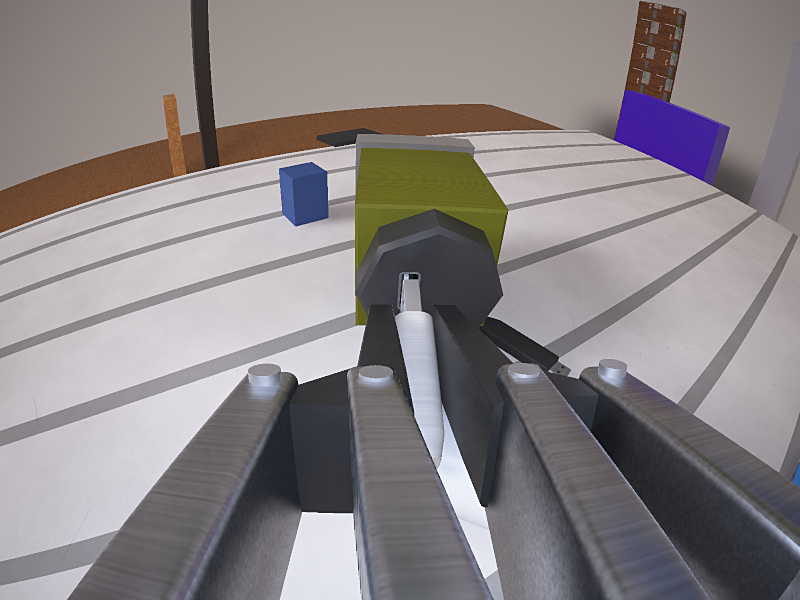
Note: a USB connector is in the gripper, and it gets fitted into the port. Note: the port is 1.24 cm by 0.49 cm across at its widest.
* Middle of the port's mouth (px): [408, 291]
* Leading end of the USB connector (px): [409, 293]
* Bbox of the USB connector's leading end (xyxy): [400, 278, 419, 307]
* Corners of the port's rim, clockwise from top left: [401, 273], [418, 274], [415, 307], [399, 307]
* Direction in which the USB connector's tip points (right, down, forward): [-0.04, -0.75, 0.66]
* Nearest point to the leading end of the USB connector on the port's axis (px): [409, 301]

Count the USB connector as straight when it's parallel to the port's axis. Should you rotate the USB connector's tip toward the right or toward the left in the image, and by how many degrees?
Toward the left, 2°

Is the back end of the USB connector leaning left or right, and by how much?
Left, 2°

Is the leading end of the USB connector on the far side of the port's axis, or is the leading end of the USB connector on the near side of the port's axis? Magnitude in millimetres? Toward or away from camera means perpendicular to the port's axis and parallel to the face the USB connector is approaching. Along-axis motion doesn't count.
3 mm to the near side

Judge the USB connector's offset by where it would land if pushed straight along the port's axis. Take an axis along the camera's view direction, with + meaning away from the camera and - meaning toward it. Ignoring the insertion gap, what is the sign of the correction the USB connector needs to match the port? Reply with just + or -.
+

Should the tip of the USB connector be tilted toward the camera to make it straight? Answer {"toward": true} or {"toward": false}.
{"toward": false}

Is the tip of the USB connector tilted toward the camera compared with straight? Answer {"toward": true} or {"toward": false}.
{"toward": true}

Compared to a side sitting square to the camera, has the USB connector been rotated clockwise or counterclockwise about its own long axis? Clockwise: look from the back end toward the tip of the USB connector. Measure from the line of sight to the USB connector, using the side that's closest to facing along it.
Clockwise
